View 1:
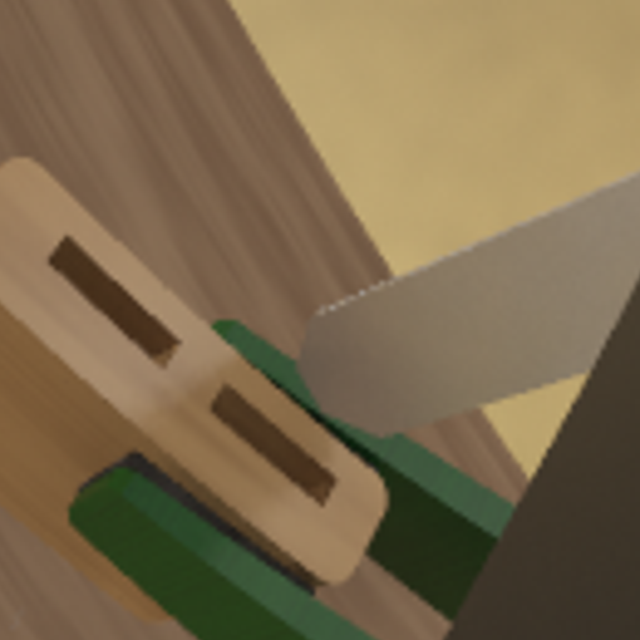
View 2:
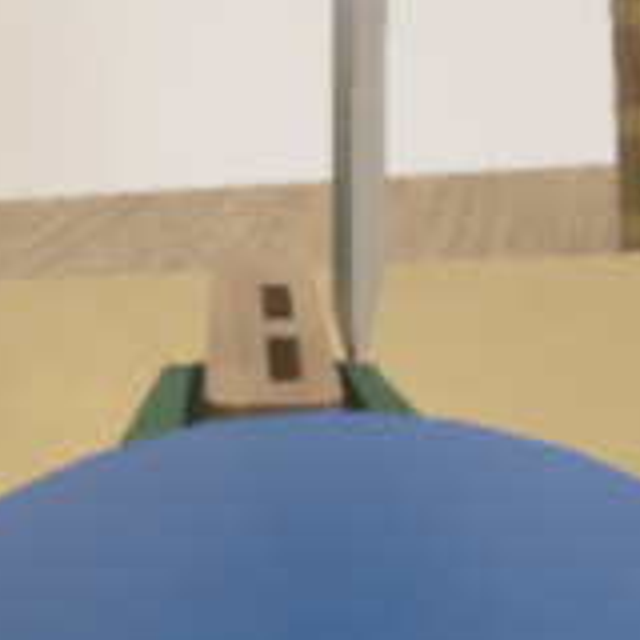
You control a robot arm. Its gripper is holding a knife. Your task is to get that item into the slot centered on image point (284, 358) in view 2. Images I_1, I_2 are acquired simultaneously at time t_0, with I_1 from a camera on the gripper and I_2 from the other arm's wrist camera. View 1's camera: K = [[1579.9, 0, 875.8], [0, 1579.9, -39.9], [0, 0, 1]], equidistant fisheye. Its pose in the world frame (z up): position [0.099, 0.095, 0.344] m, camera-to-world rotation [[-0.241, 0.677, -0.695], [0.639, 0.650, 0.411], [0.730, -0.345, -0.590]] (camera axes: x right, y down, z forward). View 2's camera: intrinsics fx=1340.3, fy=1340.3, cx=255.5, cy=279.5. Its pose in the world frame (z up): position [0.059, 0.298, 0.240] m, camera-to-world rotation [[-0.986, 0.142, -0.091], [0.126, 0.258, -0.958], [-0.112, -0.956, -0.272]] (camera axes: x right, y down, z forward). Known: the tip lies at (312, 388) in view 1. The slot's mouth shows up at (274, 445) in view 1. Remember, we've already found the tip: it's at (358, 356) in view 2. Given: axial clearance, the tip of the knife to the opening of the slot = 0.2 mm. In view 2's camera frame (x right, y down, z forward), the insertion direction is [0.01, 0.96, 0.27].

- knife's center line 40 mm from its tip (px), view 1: (542, 302)
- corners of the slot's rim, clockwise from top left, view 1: (225, 381), (338, 479), (322, 507), (207, 409)
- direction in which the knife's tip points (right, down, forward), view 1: [-0.77, 0.38, 0.51]
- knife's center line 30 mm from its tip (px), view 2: (360, 100)
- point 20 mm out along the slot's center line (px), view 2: (284, 190)
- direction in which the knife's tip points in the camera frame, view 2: [0.02, 0.96, 0.30]
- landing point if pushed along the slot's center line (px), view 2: (358, 358)
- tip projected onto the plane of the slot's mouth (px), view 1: (311, 388)

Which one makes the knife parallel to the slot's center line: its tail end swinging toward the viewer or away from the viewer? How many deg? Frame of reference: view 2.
away, 1°

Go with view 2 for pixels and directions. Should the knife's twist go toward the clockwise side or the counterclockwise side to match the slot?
counterclockwise

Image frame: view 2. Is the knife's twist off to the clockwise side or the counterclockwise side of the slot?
clockwise

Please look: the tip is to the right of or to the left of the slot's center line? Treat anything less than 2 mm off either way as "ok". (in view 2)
right

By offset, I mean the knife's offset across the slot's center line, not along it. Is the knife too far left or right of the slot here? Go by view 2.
right

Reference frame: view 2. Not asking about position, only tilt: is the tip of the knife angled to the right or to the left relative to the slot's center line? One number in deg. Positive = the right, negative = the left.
1

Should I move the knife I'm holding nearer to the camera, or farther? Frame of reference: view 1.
I should move it nearer.

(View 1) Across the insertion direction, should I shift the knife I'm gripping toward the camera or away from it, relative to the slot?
I should shift it toward the camera.
